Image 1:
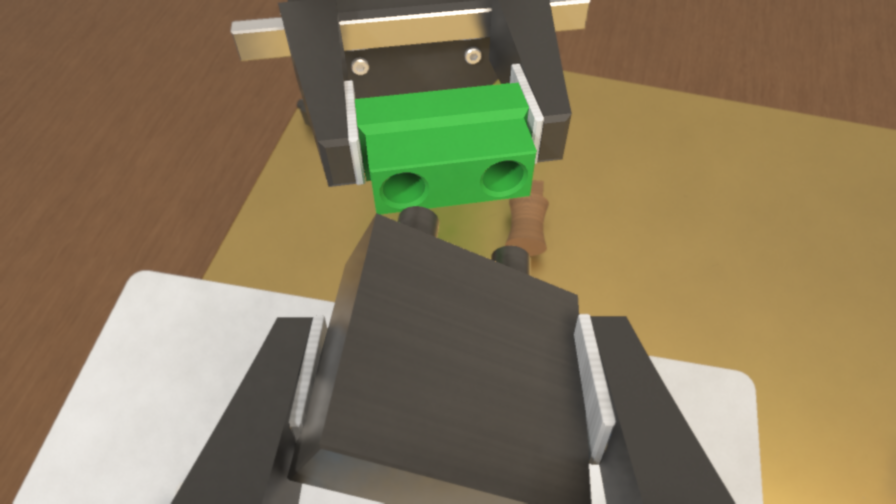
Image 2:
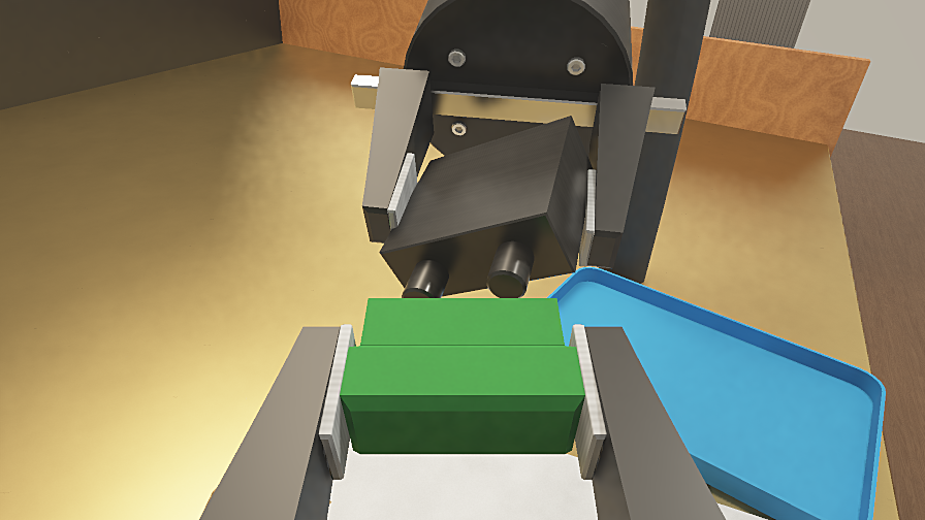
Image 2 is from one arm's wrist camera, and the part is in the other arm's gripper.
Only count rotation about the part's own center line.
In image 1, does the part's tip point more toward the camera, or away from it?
away
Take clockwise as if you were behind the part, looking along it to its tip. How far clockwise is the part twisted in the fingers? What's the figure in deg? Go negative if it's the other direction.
27
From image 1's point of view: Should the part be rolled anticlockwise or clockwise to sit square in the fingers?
anticlockwise
